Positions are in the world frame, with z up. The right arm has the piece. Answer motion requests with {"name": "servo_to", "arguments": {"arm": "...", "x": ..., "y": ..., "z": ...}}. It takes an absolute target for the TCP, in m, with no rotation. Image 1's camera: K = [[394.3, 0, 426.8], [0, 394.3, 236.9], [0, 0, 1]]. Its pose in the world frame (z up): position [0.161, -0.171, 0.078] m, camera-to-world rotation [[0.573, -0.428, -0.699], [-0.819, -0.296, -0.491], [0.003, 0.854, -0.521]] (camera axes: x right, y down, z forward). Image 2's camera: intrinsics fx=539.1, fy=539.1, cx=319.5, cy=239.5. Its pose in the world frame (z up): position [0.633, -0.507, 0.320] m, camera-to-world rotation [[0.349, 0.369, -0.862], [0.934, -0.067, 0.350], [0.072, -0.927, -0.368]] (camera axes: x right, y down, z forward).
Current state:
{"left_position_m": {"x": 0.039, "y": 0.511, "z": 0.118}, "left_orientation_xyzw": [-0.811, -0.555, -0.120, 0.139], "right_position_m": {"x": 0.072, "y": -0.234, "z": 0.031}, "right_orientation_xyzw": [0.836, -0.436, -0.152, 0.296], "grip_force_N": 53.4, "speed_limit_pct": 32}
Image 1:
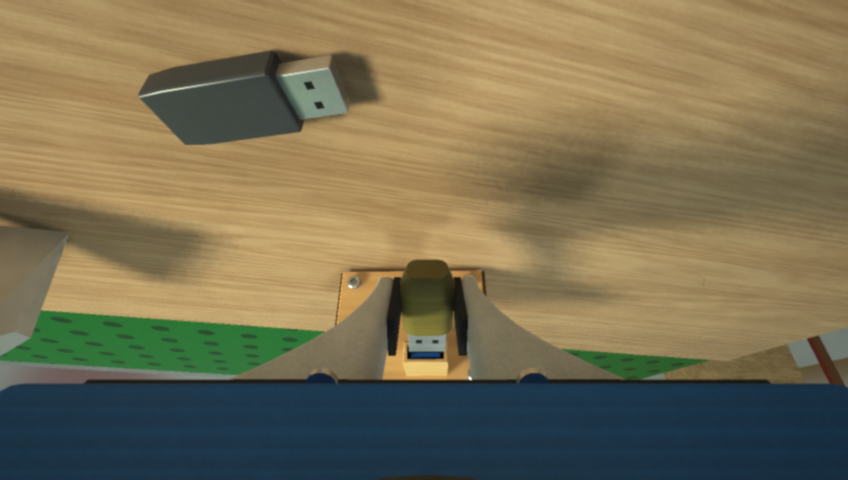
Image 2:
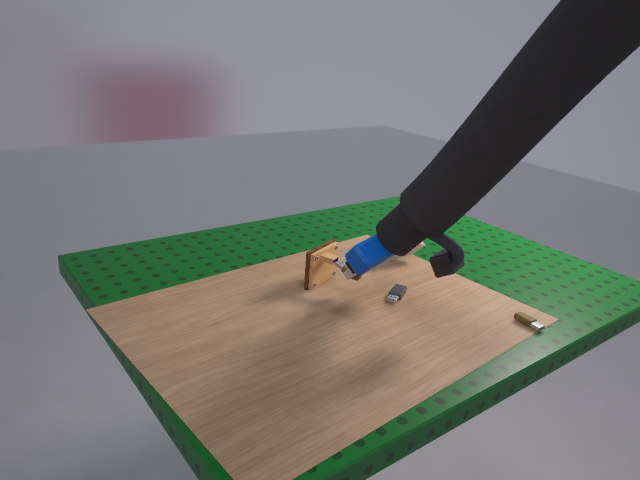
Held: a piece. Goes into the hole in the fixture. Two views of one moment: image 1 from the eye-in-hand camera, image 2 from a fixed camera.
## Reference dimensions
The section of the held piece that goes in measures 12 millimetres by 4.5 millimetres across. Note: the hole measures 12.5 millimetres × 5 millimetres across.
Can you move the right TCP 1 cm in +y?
{"name": "servo_to", "arguments": {"arm": "right", "x": 0.072, "y": -0.224, "z": 0.031}}
